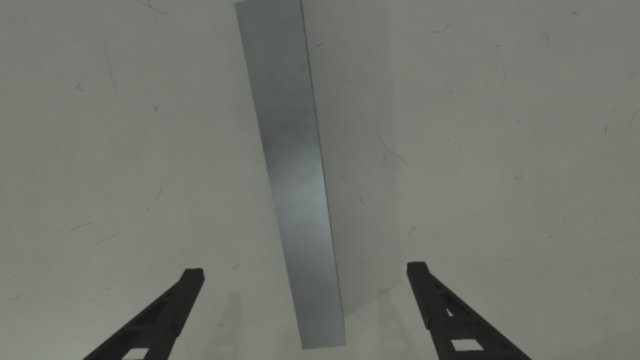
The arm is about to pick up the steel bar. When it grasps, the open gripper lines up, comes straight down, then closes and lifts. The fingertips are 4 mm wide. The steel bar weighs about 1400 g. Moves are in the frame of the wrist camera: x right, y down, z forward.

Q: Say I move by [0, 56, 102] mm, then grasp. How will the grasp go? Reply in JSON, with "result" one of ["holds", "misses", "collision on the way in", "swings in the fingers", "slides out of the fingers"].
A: {"result": "swings in the fingers"}

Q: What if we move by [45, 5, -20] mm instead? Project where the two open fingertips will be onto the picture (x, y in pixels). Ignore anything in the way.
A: [302, 299] and [533, 292]

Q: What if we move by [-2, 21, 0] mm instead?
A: [199, 320] and [401, 314]

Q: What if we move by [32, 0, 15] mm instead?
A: [279, 266] and [465, 260]

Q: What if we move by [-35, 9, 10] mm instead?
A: [136, 288] and [327, 282]
